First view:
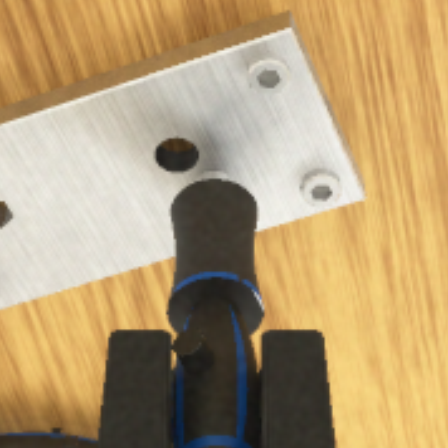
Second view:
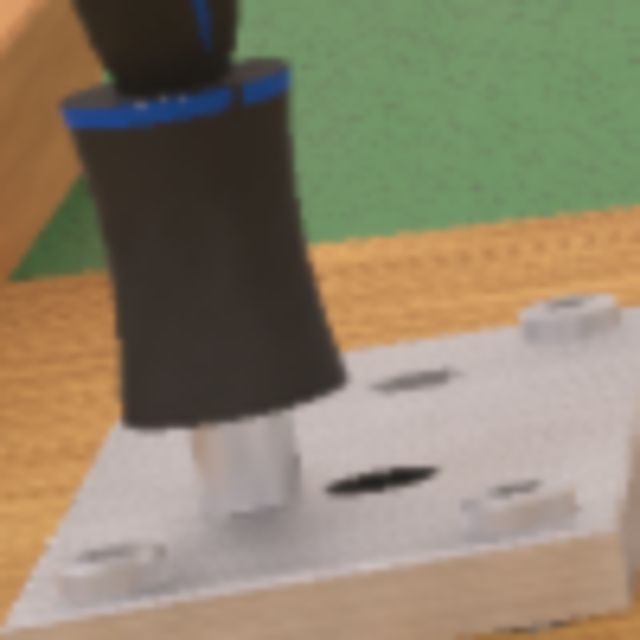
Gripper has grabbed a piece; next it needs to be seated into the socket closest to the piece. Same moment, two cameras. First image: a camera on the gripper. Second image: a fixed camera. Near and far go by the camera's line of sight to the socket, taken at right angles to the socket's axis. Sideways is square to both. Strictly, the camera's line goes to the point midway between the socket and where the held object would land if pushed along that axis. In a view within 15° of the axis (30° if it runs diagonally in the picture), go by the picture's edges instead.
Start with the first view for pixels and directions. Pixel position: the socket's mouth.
(176, 155)

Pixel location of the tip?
(214, 184)

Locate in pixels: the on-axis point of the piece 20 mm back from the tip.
(215, 283)

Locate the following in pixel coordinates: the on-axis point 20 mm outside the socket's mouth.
(172, 250)

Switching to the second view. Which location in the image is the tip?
(255, 501)

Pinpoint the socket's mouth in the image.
(381, 480)

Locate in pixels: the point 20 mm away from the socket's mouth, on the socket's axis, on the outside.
(326, 153)

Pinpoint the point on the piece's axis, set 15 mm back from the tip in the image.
(207, 253)

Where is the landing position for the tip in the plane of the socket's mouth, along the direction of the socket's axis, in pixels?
(256, 511)

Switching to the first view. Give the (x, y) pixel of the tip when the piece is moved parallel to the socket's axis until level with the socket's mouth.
(214, 182)

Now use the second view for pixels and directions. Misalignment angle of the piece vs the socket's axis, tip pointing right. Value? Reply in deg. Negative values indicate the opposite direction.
1

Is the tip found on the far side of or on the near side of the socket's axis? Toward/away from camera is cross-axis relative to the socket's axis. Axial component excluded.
Near side

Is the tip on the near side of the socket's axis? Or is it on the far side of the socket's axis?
Near side

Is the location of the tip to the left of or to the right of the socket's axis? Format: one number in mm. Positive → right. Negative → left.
-7.1
